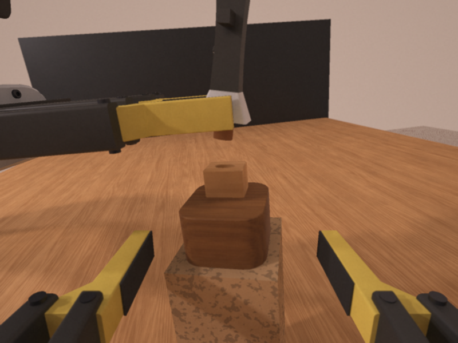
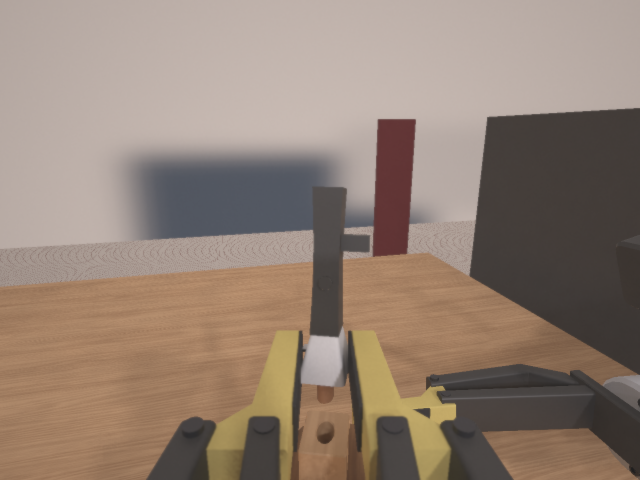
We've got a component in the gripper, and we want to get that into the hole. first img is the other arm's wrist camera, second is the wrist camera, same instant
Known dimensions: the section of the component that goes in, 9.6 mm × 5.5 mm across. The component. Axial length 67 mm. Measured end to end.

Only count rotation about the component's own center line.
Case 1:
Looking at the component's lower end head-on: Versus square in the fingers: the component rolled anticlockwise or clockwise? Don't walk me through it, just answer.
Anticlockwise
